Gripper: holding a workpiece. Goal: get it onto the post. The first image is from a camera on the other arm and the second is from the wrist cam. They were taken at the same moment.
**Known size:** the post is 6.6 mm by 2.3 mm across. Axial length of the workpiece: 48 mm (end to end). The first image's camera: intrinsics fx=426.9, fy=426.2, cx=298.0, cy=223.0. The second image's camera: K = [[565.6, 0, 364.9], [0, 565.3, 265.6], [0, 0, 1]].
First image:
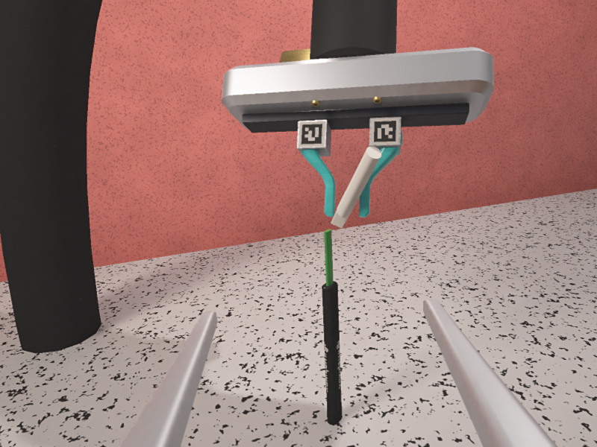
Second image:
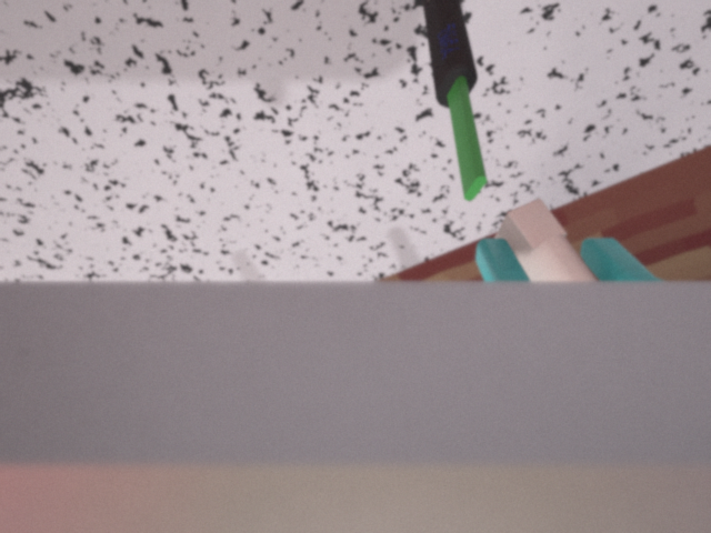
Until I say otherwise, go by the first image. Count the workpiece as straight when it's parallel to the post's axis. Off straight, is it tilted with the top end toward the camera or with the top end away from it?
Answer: Top toward
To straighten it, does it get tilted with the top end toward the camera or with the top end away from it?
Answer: Top away
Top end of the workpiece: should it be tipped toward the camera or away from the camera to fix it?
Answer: away
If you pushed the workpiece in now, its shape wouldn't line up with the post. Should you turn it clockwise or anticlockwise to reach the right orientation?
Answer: Turn it clockwise.
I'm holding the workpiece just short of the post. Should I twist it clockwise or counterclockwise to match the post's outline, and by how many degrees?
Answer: Clockwise, 22 degrees.
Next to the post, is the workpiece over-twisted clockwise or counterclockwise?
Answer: counterclockwise
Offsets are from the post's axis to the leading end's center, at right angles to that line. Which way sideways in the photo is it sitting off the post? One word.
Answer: right
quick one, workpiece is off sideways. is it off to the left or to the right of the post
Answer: to the right
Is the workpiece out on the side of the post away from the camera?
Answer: No
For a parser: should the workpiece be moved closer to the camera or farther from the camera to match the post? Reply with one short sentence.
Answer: It should be moved farther from the camera.
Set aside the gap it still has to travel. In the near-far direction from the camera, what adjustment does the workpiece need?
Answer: Move it farther from the camera.
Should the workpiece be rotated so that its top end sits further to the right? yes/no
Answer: no
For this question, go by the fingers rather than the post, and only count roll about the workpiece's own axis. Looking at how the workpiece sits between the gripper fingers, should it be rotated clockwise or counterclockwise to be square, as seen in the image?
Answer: Counterclockwise
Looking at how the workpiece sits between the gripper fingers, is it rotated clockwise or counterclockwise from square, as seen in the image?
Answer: Clockwise
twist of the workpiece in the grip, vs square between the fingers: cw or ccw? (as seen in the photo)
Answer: cw
